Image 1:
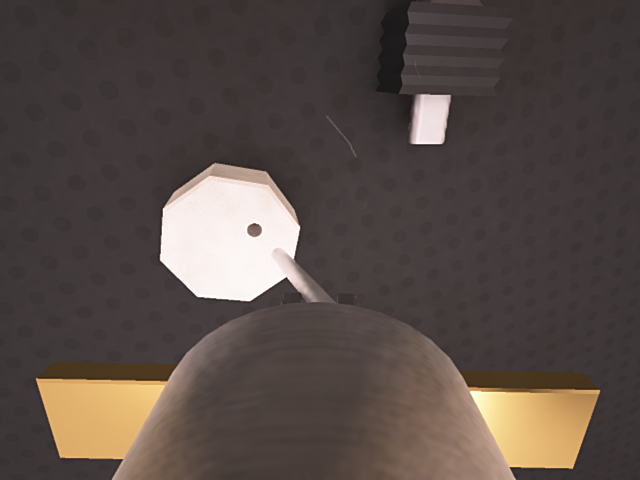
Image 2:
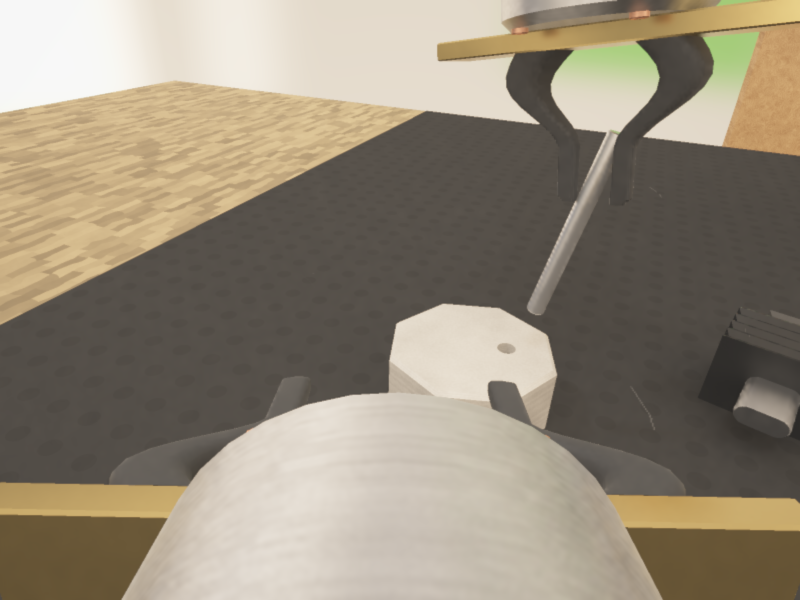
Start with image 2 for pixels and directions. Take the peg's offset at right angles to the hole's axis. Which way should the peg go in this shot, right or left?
It should go left.
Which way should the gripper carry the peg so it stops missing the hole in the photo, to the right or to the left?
It should carry it to the left.
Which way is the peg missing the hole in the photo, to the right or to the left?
It's missing it to the right.
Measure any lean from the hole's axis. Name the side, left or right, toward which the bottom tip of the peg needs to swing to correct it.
right
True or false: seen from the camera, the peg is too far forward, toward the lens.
True
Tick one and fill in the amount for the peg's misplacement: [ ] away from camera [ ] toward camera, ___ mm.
Toward camera, 6.4 mm
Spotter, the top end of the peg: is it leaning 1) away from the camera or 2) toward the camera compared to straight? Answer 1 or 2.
1
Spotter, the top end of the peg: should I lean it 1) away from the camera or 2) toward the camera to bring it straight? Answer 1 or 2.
2
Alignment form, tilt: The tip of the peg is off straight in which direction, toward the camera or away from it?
The tip is off straight by 4° toward the camera.
